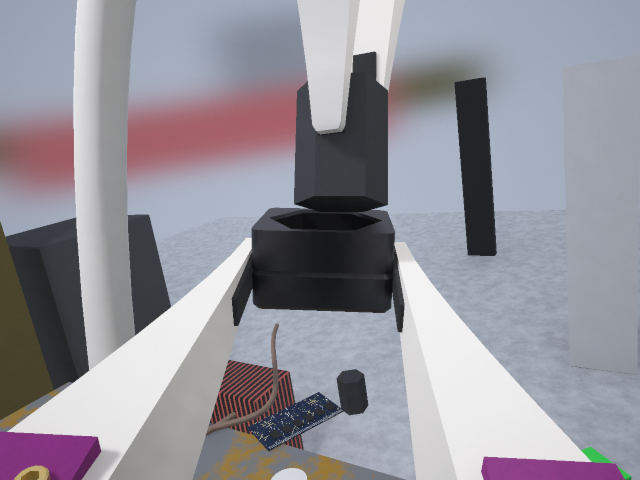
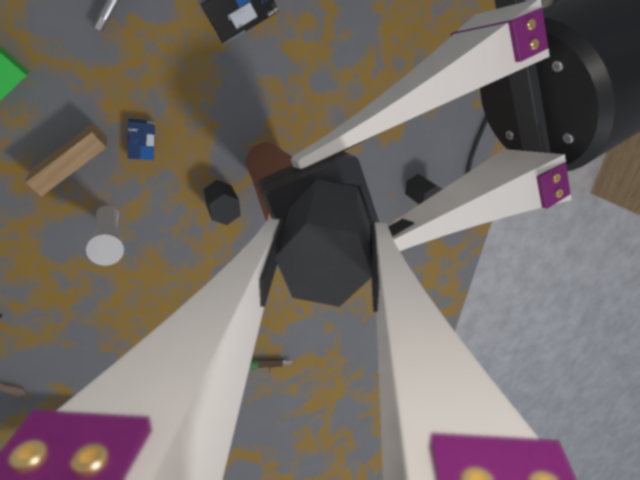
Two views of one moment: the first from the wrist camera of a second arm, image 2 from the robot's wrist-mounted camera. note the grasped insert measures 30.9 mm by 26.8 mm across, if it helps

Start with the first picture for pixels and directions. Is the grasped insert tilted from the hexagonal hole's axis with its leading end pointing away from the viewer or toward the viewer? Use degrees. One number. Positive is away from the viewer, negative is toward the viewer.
-21
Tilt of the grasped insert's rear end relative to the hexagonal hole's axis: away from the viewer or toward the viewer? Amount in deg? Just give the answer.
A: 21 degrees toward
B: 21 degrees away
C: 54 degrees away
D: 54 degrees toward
B
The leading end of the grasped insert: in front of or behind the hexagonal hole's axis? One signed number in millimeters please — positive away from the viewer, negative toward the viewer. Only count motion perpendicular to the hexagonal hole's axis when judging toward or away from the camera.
-0.3
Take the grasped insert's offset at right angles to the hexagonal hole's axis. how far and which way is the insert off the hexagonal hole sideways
4.9 mm right
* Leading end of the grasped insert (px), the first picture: [340, 204]
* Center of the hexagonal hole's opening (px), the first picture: [325, 219]
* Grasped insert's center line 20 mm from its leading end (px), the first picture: [341, 145]
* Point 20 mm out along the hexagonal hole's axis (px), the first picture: [326, 158]
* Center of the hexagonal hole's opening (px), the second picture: [330, 223]
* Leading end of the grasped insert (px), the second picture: [330, 215]
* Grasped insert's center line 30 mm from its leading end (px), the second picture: [325, 253]
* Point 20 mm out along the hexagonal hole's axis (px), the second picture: [346, 239]
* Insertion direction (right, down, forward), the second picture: [-0.27, -0.31, 0.91]
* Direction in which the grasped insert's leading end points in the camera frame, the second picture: [0.07, -0.45, 0.89]
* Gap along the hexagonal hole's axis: 5.0 mm
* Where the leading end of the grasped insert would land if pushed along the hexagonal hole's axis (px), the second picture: [326, 212]
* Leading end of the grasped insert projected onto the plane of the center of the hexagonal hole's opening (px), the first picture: [340, 219]
